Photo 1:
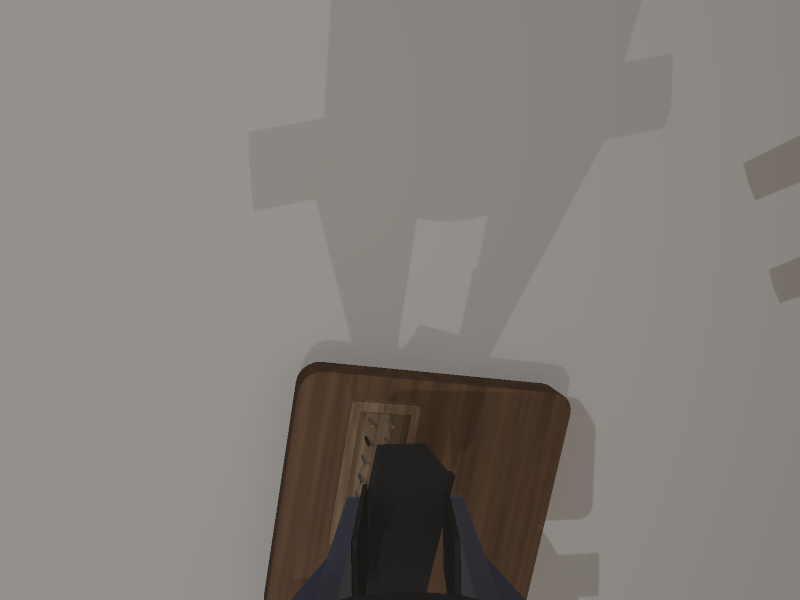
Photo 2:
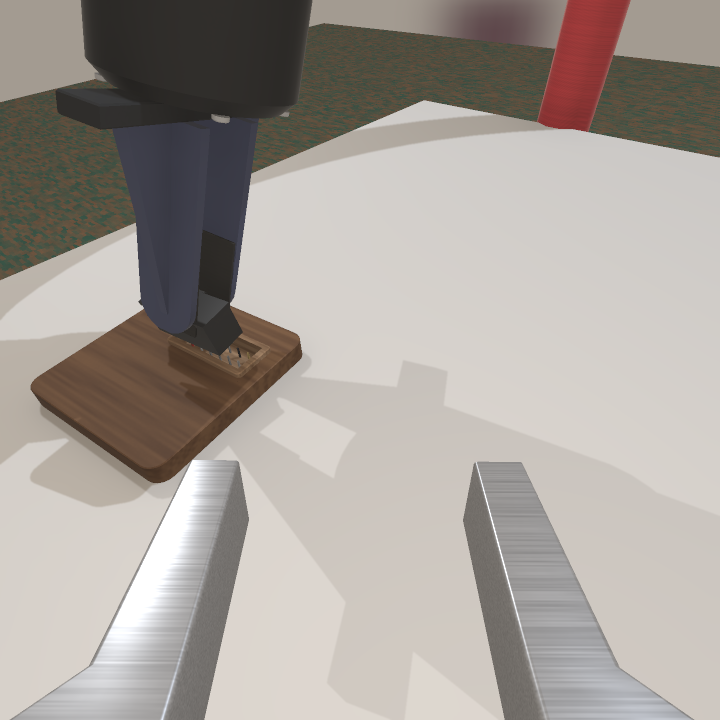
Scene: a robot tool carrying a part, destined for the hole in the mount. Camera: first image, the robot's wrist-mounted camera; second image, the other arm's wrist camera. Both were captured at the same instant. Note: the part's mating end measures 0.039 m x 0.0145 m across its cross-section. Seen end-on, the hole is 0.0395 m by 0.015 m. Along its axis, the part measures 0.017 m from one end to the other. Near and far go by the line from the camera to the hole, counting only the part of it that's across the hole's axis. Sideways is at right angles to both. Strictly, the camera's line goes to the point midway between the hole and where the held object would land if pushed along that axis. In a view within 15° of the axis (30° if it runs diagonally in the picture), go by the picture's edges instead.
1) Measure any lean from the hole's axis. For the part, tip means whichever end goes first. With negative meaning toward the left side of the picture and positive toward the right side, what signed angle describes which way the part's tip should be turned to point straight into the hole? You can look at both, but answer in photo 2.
-10°
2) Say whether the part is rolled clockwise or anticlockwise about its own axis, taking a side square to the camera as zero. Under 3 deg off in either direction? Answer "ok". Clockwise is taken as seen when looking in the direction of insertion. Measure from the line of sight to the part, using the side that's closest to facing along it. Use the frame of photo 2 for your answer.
Anticlockwise
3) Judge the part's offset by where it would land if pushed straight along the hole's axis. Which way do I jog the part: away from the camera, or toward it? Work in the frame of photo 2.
toward
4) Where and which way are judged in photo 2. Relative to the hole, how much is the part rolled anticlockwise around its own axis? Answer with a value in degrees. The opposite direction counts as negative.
0
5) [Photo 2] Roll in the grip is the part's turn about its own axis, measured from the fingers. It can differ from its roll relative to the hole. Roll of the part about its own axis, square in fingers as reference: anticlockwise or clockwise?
Clockwise
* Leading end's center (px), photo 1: (387, 505)
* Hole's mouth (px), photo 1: (374, 477)
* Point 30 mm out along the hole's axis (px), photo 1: (399, 541)
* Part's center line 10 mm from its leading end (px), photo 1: (401, 528)
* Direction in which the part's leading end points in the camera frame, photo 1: [-0.38, -0.28, 0.88]
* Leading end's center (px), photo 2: (200, 331)
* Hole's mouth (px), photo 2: (217, 342)
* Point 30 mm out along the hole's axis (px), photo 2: (199, 285)
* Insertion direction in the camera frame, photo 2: [0.05, 0.73, 0.68]
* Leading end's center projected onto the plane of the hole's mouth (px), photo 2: (204, 342)
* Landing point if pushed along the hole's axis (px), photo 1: (382, 493)
